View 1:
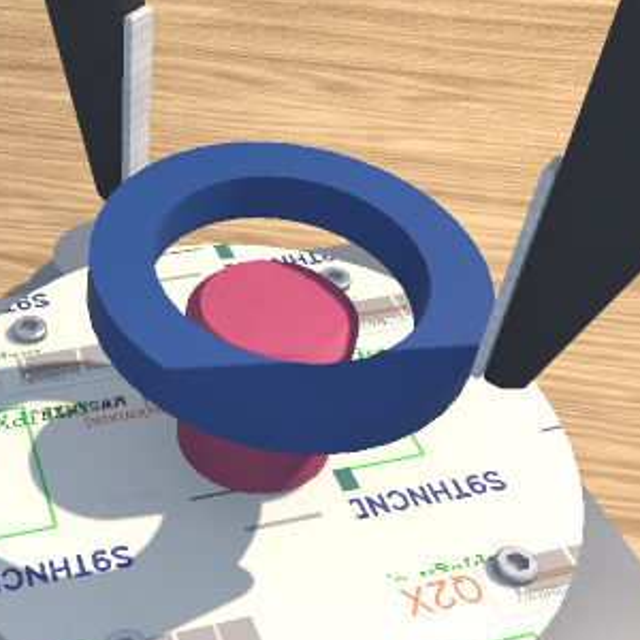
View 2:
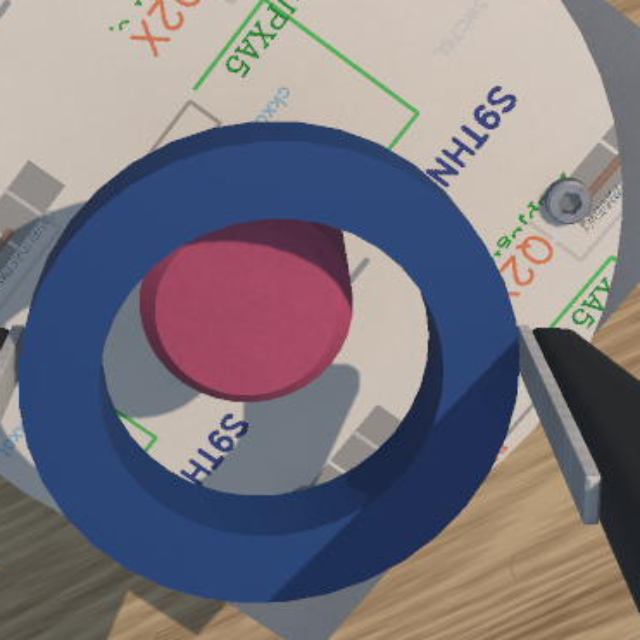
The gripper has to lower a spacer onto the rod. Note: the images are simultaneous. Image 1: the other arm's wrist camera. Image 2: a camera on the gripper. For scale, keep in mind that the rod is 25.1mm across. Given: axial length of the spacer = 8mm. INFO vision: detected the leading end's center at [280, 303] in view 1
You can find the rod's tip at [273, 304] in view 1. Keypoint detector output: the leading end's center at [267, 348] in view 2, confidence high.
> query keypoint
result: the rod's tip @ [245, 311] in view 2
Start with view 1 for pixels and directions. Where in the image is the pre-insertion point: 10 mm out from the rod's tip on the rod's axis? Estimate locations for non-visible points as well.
[282, 248]
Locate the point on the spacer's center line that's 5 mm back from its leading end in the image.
[287, 276]
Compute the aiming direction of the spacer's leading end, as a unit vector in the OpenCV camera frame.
[-0.07, 0.63, 0.77]
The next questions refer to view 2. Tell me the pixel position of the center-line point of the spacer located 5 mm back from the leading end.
[271, 370]
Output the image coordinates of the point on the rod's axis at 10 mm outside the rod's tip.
[244, 352]
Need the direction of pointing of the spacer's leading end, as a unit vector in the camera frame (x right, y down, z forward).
[-0.09, -0.21, 0.97]
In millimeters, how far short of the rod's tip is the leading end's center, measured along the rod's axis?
3.4 mm
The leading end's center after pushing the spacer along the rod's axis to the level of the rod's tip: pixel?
[267, 335]
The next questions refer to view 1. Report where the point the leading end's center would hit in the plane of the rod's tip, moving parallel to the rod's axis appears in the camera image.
[277, 322]
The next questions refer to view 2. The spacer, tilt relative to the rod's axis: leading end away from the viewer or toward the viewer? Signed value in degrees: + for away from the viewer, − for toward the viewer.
0
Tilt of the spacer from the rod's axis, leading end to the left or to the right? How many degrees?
left, 5°
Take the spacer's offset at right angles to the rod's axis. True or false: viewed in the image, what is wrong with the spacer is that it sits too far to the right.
True
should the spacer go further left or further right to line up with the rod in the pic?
further left
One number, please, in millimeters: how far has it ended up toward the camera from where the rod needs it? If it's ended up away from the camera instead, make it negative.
-2.8 mm
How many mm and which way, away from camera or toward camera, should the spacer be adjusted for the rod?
2.8 mm toward the camera.
